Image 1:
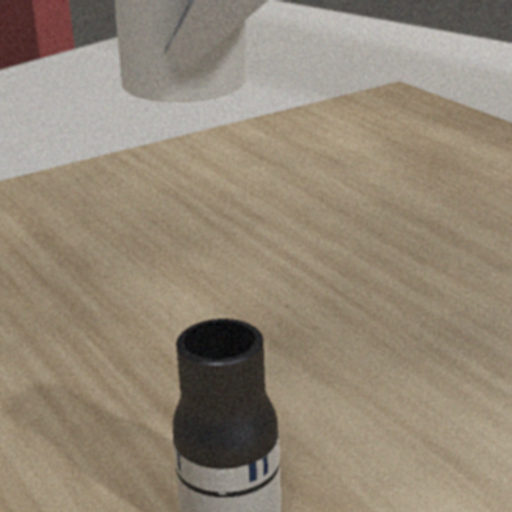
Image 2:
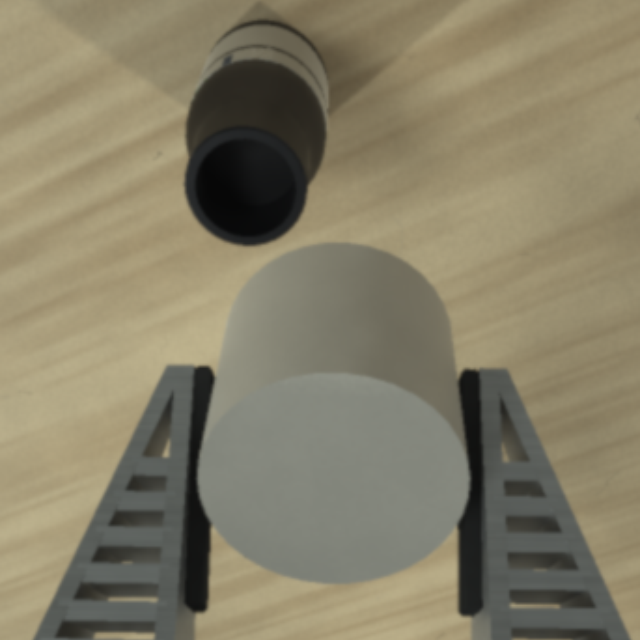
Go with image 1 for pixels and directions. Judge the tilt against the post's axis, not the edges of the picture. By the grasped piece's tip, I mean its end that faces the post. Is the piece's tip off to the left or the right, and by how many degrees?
The left, 2°
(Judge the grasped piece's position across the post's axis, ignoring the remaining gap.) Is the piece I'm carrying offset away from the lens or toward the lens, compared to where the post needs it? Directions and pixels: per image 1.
It's offset away from the lens.
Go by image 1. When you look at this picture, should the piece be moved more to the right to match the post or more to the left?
right
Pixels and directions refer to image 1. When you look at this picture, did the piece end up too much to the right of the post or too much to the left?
left
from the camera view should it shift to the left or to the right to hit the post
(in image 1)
to the right
